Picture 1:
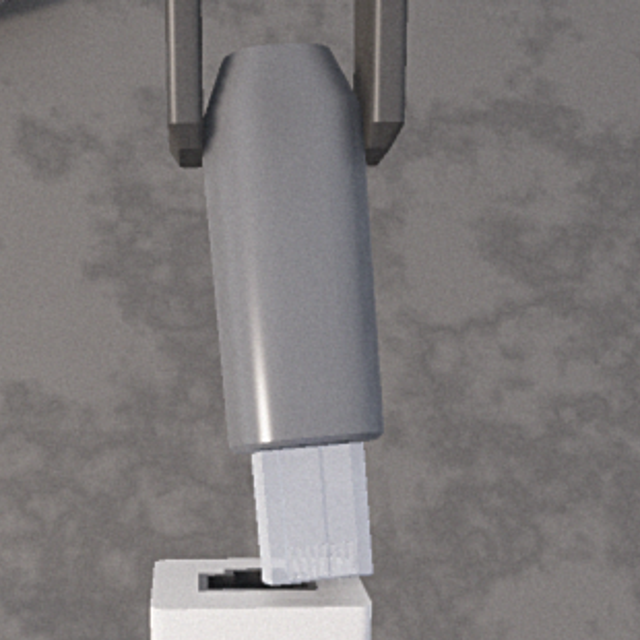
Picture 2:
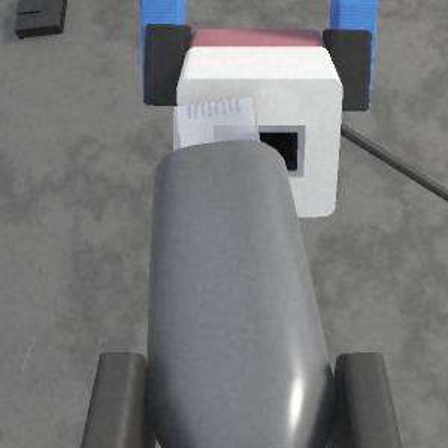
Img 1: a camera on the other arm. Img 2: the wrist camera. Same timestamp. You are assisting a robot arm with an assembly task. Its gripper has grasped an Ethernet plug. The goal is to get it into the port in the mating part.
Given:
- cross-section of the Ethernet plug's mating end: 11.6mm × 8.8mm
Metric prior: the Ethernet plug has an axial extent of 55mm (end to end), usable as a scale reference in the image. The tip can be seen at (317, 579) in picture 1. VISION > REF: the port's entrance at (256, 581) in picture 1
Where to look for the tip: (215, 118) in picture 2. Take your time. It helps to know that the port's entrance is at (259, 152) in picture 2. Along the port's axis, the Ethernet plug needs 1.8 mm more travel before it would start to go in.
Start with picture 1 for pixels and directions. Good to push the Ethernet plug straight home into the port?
Not yet. Swing the Ethernet plug's back end 5° right and 11° closer to the camera, pivoting on its tip. Roll it 7° clockwise, as seen from its back end. Move the Ethernet plug 7.1 mm left and 6.0 mm farther from the camera. Then push it straight in.
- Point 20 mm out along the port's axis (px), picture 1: (256, 411)
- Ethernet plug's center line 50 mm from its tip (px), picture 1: (279, 114)
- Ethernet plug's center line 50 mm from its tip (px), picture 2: (244, 424)
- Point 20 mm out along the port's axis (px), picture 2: (263, 221)
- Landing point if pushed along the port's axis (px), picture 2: (216, 113)
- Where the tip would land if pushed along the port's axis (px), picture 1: (316, 594)
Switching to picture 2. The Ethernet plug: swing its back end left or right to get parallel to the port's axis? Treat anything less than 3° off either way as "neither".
Left
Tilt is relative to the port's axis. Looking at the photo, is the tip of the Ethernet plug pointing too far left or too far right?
It's pointing too far left.
